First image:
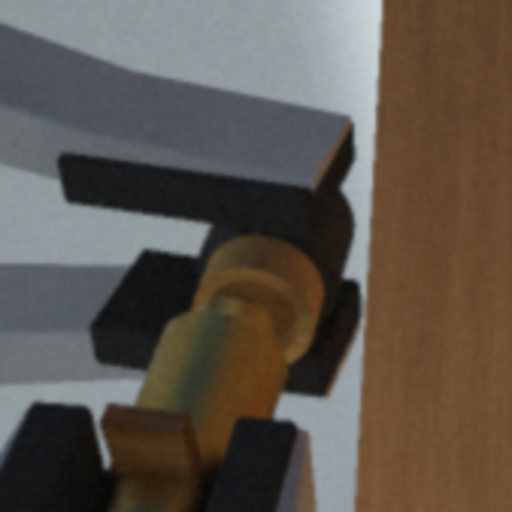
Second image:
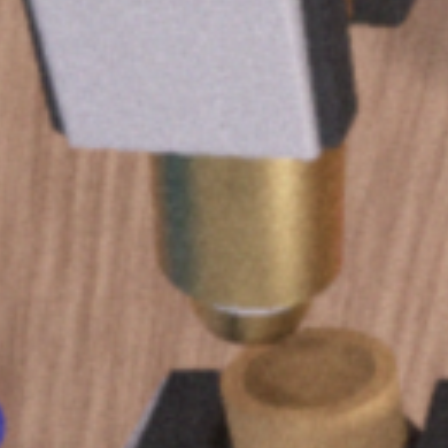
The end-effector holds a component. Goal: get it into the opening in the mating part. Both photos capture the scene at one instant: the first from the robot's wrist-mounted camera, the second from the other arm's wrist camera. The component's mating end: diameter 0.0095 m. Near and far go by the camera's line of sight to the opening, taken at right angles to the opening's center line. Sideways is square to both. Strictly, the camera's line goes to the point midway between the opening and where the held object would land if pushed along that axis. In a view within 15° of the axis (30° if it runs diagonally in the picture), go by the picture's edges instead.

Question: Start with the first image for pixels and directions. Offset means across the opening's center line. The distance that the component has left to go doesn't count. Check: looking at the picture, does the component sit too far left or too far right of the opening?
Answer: Too far left

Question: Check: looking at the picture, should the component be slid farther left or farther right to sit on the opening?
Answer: Farther right

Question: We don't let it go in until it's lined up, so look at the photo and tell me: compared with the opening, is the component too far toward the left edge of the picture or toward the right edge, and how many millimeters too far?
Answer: Toward the left edge, 2 mm

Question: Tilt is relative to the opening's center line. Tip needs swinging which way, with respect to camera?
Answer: Away from the camera.

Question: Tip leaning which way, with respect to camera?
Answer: Toward the camera.

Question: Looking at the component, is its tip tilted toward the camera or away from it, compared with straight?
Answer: toward

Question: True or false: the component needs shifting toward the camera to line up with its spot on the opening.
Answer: False

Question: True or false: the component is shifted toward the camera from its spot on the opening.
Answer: True

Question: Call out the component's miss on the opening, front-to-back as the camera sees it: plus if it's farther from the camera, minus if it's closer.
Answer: -4 mm
